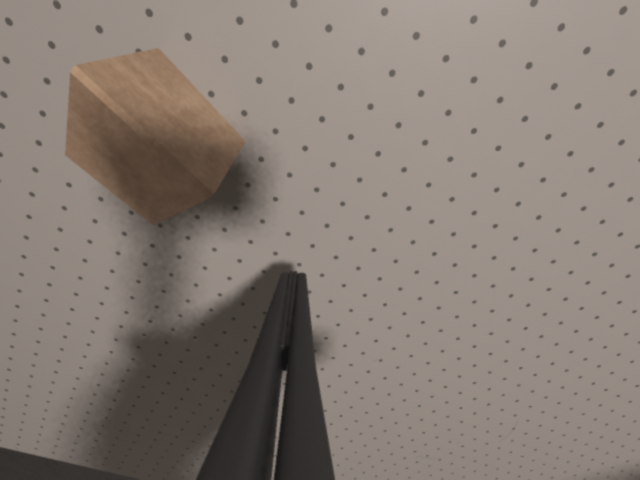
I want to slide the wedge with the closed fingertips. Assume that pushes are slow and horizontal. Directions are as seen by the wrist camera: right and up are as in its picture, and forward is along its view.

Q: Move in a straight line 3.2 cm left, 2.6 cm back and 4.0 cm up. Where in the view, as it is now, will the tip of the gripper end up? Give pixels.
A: (181, 159)

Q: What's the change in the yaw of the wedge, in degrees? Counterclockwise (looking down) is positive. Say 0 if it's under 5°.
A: 18
